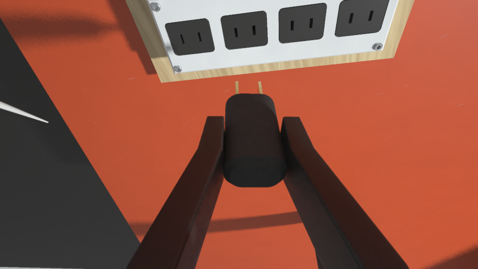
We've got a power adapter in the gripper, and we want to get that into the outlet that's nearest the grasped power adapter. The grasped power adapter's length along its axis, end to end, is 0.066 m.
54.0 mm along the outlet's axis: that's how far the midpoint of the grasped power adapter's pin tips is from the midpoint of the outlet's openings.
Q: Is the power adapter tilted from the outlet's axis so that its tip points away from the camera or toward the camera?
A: away
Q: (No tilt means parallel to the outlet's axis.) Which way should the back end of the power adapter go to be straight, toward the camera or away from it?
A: Away from the camera, by 6°.
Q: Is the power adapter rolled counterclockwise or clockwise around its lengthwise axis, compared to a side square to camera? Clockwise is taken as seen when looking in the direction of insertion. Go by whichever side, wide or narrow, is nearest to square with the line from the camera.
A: clockwise
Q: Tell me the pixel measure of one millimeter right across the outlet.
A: 1.4
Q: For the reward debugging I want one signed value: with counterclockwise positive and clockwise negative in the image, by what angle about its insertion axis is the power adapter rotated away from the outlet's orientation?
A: -9°
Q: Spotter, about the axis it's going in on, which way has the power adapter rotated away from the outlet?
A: Clockwise
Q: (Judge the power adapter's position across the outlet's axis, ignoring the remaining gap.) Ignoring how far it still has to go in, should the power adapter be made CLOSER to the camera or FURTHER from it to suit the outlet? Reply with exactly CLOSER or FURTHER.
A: CLOSER
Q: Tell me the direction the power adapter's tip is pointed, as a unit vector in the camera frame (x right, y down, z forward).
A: [-0.02, -0.67, 0.74]
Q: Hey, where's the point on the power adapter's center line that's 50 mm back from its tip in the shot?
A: [253, 148]
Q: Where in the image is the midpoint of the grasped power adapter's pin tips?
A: [247, 85]
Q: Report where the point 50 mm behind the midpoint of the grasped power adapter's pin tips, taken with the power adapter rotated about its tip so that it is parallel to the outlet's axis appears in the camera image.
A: [250, 156]
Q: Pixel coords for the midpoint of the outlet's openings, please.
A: [244, 31]
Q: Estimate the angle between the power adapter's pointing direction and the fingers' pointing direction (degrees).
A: 0 deg
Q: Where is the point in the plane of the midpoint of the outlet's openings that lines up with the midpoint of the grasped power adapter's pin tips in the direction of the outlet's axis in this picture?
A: [246, 38]
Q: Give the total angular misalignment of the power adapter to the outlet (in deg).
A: 6 deg
